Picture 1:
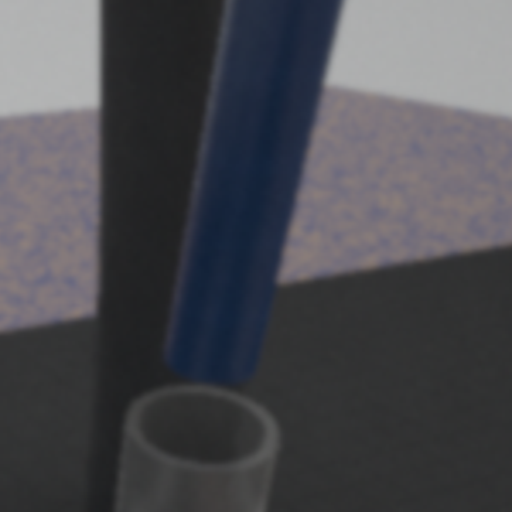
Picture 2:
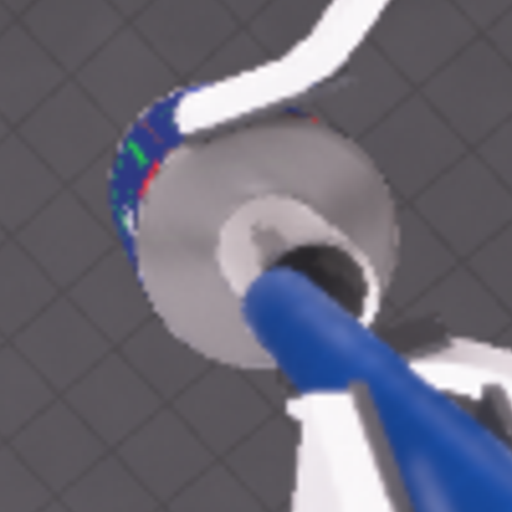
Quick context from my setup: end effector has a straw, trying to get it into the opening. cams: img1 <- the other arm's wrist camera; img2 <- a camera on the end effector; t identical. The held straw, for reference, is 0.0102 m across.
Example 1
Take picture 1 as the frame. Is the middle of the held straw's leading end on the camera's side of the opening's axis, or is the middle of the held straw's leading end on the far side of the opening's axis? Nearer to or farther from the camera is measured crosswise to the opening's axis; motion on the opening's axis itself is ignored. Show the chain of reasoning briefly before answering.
Picture 1: tip at [210, 359], opening at [201, 426]
Picture 2: tip at [280, 307], opening at [315, 294]
Let g be the gap along the axis, d the offset away from picture 1's camera, and s the offset to the right in picture 1
s ≈ -0.2 mm
In picture 1 it looks 7.7 mm out along the axis: 0.82 g + 0.57 d = 7.7
In picture 2 it looks -1.7 mm out along the axis: 0.31 g - 0.63 d - 0.72 s = -1.7
Solving: g = 5.5 mm, d = 5.6 mm
Answer: Far side
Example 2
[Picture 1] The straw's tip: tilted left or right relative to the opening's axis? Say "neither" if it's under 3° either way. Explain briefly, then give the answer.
Tip at [210, 359]
30 mm back along its center line: [263, 103]
If it were straight, that would be at [250, 102]
The difference has a component of 13.1 px right
At about 10.73 px/mm, that's 13.1 / 10.73 = 1.2 mm
Its back end leans asin(1.2 / 30) = 2° that way, so its tip points left
Answer: neither
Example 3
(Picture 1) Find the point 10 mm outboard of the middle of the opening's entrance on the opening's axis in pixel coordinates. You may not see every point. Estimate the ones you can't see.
[213, 351]
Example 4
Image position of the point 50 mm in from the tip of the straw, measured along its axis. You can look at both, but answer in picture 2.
[378, 405]
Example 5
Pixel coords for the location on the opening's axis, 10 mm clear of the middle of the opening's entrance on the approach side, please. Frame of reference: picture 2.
[331, 312]
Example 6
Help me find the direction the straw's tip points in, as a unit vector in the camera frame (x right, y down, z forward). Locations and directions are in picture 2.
[0.02, -0.13, 0.99]
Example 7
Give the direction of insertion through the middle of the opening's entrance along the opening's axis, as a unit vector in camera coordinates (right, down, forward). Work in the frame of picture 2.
[0.02, -0.17, 0.99]
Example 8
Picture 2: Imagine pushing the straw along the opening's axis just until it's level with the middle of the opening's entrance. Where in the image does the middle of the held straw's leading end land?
[273, 297]
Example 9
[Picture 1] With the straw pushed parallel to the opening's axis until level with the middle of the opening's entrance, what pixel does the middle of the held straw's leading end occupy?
[203, 399]
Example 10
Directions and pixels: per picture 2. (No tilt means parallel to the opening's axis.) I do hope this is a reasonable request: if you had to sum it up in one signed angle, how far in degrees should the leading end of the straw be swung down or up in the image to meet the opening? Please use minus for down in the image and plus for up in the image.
+2°
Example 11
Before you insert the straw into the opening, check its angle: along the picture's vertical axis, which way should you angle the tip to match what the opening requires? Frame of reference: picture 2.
Up
